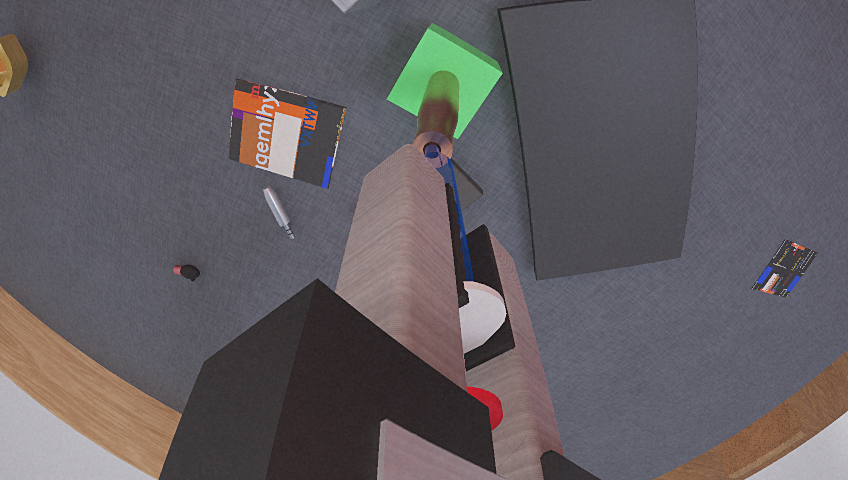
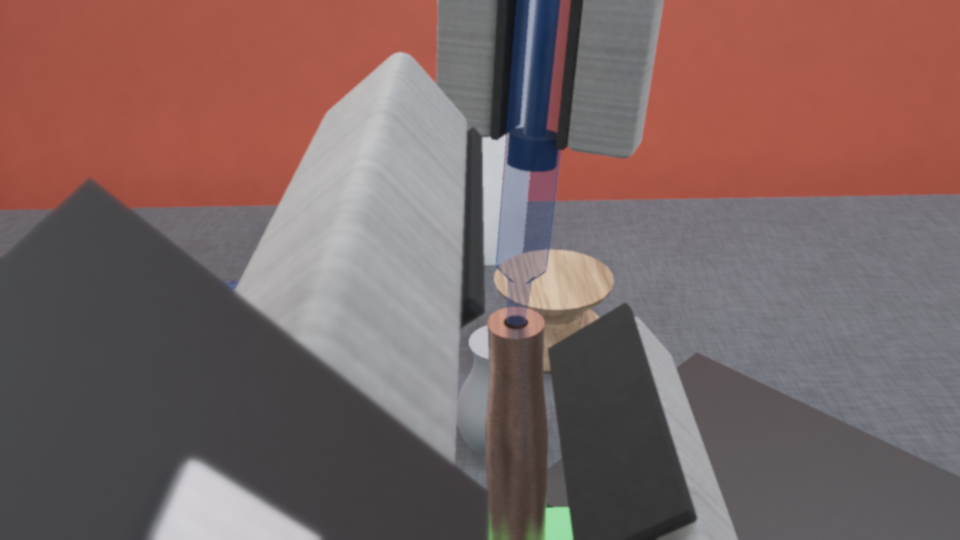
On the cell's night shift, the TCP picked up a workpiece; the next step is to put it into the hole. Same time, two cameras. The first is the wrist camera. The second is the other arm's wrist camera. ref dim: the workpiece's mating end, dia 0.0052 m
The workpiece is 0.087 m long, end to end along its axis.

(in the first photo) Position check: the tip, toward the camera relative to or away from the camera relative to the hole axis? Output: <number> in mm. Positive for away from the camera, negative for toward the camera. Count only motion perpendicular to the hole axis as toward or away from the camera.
0
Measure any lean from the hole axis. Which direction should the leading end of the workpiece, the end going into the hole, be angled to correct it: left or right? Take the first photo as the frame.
right
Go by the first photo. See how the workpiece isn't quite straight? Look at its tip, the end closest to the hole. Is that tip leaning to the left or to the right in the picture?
Left
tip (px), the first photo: (431, 150)
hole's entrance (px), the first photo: (432, 150)
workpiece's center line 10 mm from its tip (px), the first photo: (433, 164)
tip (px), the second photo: (515, 320)
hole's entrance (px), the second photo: (515, 322)
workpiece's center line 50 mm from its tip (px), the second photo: (539, 89)
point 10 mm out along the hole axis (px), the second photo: (515, 283)
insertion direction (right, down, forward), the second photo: [0.03, 0.87, 0.50]
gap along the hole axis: 0 mm
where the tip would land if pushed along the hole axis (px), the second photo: (515, 322)
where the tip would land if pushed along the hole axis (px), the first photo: (432, 150)
